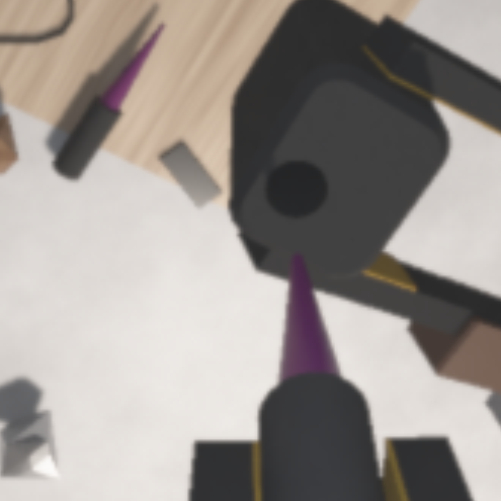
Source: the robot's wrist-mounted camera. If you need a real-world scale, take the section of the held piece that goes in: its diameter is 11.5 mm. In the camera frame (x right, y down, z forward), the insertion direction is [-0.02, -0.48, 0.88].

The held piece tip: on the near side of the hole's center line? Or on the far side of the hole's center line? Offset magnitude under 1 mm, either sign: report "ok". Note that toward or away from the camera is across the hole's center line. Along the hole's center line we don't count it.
Far side
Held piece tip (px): (297, 258)
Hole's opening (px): (296, 189)
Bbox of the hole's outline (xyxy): [265, 160, 327, 217]
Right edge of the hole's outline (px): (327, 186)
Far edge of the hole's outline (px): (299, 217)
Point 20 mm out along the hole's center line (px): (302, 237)
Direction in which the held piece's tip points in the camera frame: [-0.02, -0.48, 0.88]
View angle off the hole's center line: 24°
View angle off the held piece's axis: 28°
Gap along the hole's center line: 8 mm
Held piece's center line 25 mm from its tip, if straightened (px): (304, 330)
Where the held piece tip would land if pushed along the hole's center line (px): (295, 239)
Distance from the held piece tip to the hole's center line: 11 mm
